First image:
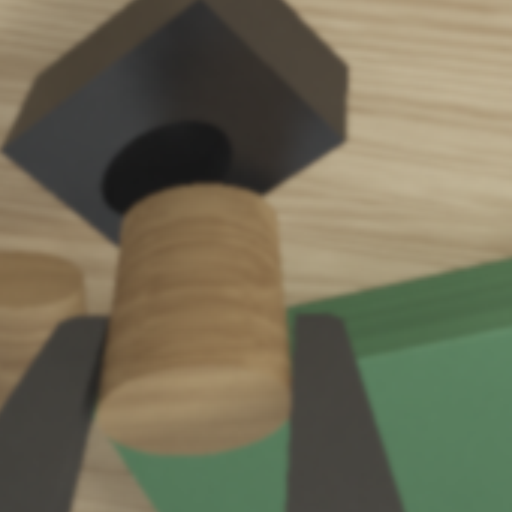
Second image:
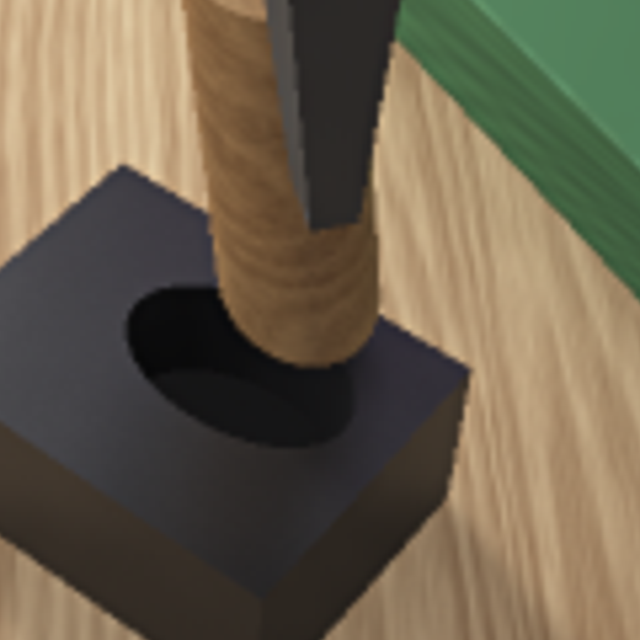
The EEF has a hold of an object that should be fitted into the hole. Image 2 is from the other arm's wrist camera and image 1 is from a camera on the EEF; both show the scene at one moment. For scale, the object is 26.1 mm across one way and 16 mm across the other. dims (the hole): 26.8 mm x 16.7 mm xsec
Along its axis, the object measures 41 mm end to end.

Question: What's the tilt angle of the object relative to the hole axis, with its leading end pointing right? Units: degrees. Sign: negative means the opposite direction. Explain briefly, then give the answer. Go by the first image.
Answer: Leading end at (200, 225)
30 mm back along its center line: (197, 351)
If it were straight, that would be at (171, 365)
The difference has a component of 21.8 px right
At about 6.99 px/mm, that's 21.8 / 6.99 = 3.1 mm
Its rear end leans asin(3.1 / 30) = 6° that way, so its leading end points left
Answer: -6
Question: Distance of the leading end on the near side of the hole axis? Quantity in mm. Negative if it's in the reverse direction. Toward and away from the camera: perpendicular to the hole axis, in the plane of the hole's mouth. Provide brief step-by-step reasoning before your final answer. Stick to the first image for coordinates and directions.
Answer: The first image: leading end at (200, 225), hole at (166, 171)
The second image: leading end at (297, 277), hole at (238, 363)
Let g be the gap along the axis, d the offset away from the first image's camera, and s the offset to the right in the first image
s ≈ 7.6 mm
In the first image it looks 7.3 mm out along the axis: 0.64 g + 0.77 d - 0.03 s = 7.3
In the second image it looks 5.7 mm across the axis (right is positive): 1.0 d + 0.02 s = 5.7
Solving: g = 5.1 mm, d = 5.5 mm
Answer: -5.5
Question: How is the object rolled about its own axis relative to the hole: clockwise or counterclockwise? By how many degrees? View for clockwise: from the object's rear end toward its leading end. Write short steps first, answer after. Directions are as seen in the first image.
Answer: Across its leading end, its midline runs from (123, 230) to (276, 219)
Matched to the hole, that would run from (145, 268) to (257, 180)
So it's rolled about 39° clockwise
Answer: 39° clockwise
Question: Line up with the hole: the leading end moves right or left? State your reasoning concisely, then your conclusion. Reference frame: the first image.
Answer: Leading end at (200, 225), hole at (166, 171)
Gap along the axis ≈ 4.9 mm
Pushed straight in, it lands at (204, 205)
Its miss has a component of 45.1 px right
Scale that way ≈ 5.89 px/mm
Offset = 45.1 / 5.89 = 7.7 mm
Answer: left
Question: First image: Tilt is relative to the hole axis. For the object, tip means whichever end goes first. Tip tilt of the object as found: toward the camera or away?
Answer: As found, the tip is tilted 7° away from the camera.
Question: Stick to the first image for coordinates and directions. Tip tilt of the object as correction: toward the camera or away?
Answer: As correction, the tip should be tilted 7° toward the camera.
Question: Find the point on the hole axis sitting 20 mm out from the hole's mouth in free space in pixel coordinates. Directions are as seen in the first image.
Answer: (144, 254)
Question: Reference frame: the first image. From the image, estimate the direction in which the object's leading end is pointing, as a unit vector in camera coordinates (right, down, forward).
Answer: [-0.10, -0.44, 0.89]
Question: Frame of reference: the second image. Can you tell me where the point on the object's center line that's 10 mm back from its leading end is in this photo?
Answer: (290, 203)
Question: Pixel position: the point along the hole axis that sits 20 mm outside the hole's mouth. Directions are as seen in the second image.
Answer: (243, 231)
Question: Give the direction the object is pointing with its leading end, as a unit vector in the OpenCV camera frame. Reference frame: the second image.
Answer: [0.11, 0.76, 0.64]
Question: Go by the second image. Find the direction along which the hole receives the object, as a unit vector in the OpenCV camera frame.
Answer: [0.01, 0.69, 0.72]
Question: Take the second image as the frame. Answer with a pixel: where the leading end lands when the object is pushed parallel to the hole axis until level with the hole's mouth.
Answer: (295, 308)
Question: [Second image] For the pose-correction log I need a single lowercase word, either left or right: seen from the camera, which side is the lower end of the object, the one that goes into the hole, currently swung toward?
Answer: right
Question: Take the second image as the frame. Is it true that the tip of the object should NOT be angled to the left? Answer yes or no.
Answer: no
